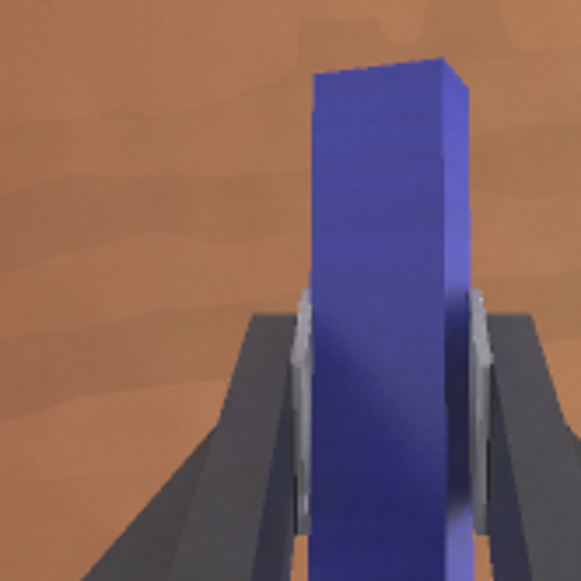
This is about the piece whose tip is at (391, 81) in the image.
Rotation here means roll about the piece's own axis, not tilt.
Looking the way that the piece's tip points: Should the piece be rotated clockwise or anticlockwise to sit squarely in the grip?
clockwise

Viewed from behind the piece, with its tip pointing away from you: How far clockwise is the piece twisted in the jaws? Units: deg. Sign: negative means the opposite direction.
-19.1
